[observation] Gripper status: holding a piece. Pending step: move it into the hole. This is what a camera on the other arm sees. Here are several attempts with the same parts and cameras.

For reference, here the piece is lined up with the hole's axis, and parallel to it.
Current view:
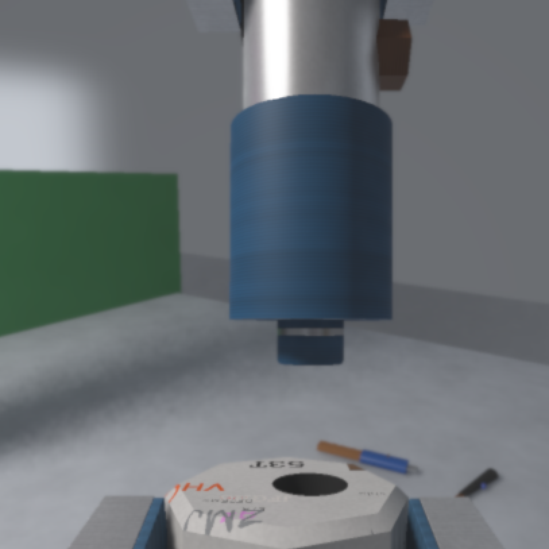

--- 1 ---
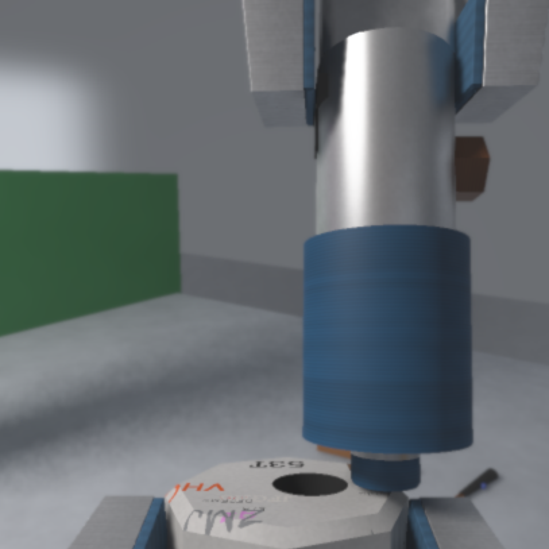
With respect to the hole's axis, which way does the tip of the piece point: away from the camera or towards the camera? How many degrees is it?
towards, 2°
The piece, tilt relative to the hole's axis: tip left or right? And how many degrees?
0°
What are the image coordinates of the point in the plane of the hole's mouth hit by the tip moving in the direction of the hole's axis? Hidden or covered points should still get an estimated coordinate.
(385, 488)
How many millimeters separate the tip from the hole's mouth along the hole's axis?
1.0 mm

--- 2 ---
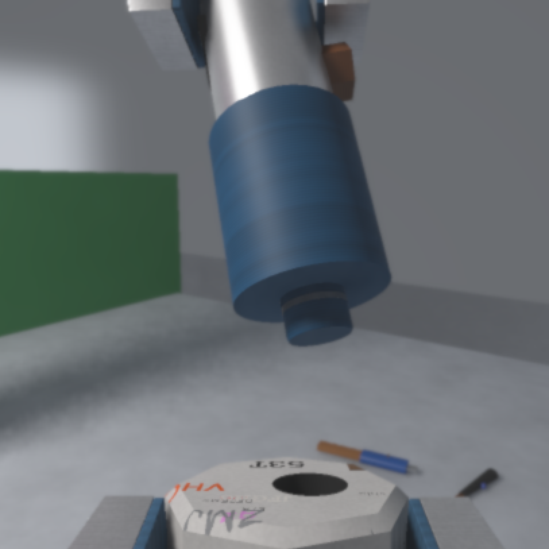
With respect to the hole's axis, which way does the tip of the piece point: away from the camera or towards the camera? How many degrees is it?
towards, 16°
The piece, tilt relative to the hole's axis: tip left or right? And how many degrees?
right, 11°
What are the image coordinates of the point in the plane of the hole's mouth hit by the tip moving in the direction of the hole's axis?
(320, 486)
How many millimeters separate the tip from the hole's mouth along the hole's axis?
26.7 mm

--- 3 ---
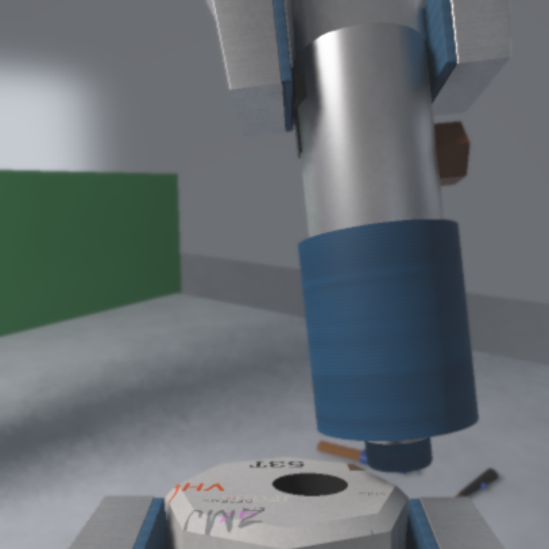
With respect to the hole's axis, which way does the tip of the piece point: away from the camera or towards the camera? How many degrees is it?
away, 2°
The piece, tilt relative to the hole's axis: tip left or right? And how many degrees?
right, 6°
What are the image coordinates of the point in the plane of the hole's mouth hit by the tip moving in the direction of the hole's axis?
(399, 479)
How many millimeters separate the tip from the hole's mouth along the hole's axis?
3.1 mm

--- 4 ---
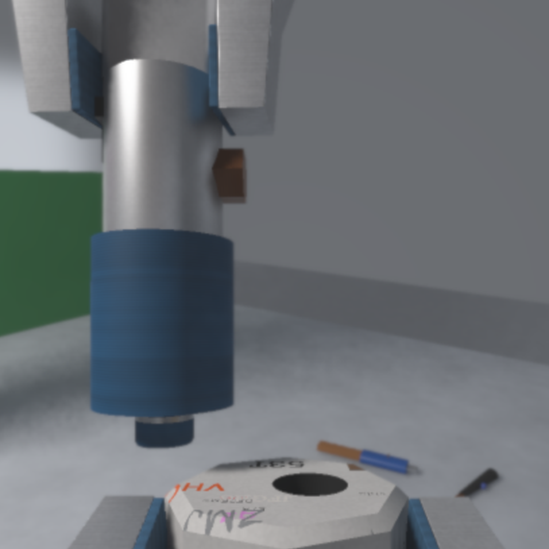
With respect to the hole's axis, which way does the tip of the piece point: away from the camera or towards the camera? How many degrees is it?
0°
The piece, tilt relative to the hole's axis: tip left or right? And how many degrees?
0°
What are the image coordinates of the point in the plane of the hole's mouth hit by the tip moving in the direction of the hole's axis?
(164, 461)
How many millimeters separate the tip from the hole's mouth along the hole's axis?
4.0 mm

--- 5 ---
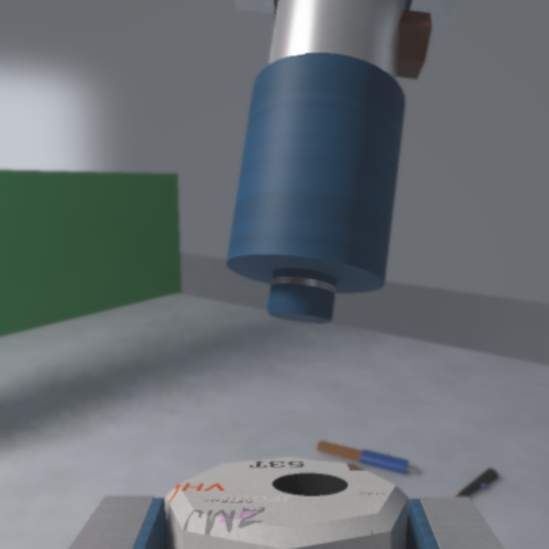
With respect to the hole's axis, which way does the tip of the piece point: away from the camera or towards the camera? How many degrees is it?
towards, 6°
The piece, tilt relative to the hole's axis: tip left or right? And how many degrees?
left, 7°
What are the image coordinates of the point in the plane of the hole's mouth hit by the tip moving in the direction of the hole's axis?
(298, 482)
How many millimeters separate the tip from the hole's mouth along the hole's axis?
30.2 mm

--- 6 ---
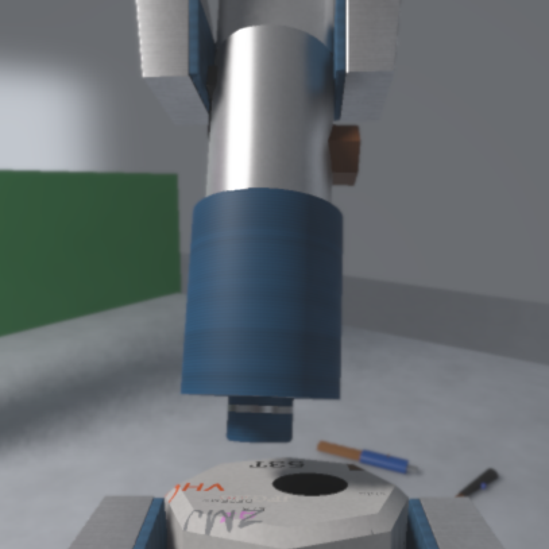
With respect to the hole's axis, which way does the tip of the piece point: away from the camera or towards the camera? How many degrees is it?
towards, 9°
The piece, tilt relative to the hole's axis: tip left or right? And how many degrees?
left, 2°
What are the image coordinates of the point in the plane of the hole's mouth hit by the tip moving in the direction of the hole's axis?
(259, 482)
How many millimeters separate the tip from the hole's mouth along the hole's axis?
7.6 mm

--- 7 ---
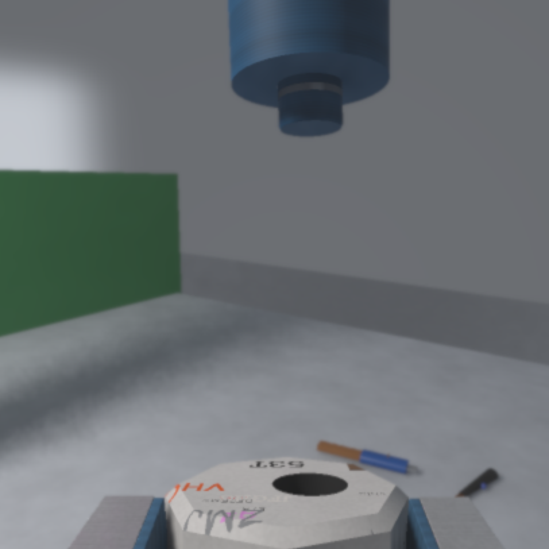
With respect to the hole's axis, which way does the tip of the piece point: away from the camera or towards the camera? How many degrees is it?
away, 7°
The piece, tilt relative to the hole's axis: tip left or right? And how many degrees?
right, 2°
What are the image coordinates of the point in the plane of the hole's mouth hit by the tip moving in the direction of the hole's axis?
(309, 479)
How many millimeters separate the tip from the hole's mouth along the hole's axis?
66.0 mm
